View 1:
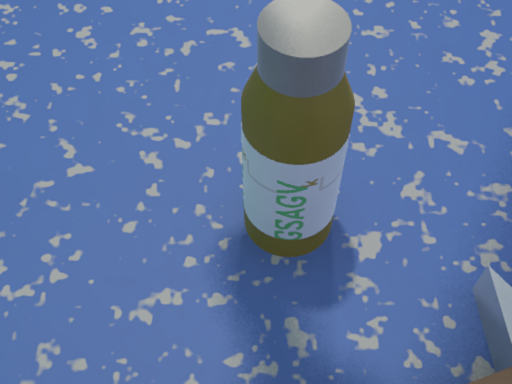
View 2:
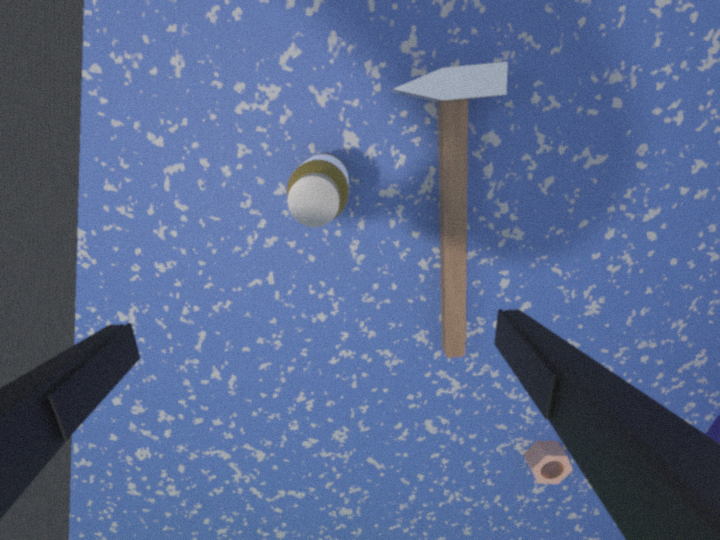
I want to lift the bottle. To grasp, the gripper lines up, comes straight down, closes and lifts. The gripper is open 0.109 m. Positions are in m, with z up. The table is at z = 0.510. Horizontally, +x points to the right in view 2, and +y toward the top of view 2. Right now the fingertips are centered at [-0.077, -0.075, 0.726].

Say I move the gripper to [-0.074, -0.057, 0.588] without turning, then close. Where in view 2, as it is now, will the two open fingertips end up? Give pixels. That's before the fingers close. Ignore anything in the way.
[248, 200] and [423, 195]

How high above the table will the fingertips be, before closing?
0.078 m

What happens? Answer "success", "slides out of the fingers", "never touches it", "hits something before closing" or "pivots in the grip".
success
